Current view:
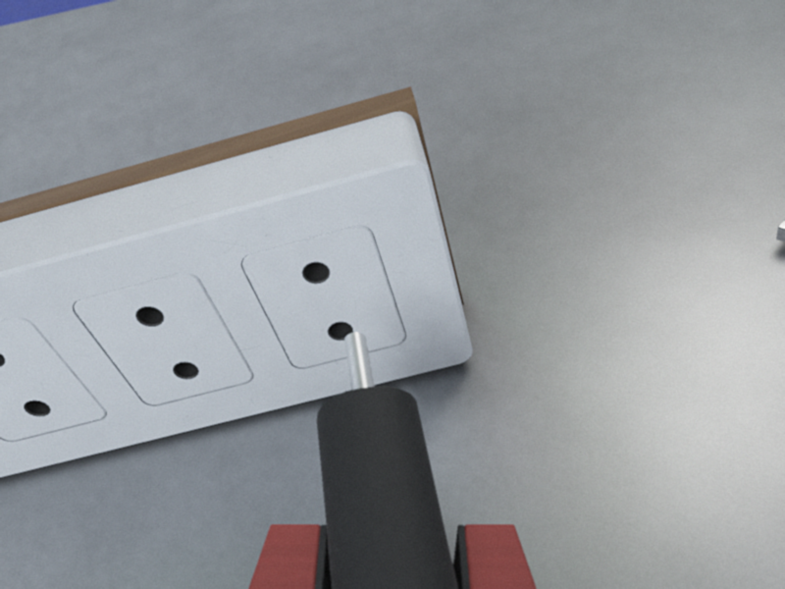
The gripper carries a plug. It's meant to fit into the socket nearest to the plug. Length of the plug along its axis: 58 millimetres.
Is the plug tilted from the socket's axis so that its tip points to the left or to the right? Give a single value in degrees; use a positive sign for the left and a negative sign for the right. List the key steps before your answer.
Tip at [356, 366]
30 mm back along its center line: [376, 496]
If it were straight, that would be at [365, 486]
The difference has a component of 10.2 px to the right
At about 5.57 px/mm, that's 10.2 / 5.57 = 1.8 mm
Its tail end leans asin(1.8 / 30) = 3° that way, so its tip points to the left
So: +3

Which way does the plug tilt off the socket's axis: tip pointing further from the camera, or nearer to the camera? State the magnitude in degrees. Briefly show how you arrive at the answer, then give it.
Tip at [356, 366]
30 mm back along its center line: [376, 496]
If it were straight, that would be at [365, 486]
The difference has a component of 12.2 px further from the camera
At about 3.25 px/mm, that's 12.2 / 3.25 = 3.8 mm
Its tail end leans asin(3.8 / 30) = 7° that way, so its tip points nearer to the camera
So: Nearer, 7°

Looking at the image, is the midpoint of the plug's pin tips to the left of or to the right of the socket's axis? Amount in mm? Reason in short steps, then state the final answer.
Tip at [356, 366], socket at [328, 303]
Gap along the axis ≈ 21.6 mm
Pushed straight in, it lands at [351, 301]
Its miss has a component of 22.5 px to the right
Scale that way ≈ 4.22 px/mm
Offset = 22.5 / 4.22 = 5.3 mm
So: Right, 5.3 mm

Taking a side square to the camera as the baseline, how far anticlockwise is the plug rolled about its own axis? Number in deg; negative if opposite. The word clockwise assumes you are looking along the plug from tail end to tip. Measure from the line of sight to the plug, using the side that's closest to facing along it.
-4

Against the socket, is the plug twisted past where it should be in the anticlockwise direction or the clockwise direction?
clockwise

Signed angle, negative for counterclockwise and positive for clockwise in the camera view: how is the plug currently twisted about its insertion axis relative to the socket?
14°

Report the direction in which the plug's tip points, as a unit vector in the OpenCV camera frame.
[-0.16, -0.72, 0.68]

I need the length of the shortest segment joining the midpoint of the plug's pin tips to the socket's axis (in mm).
5.3 mm
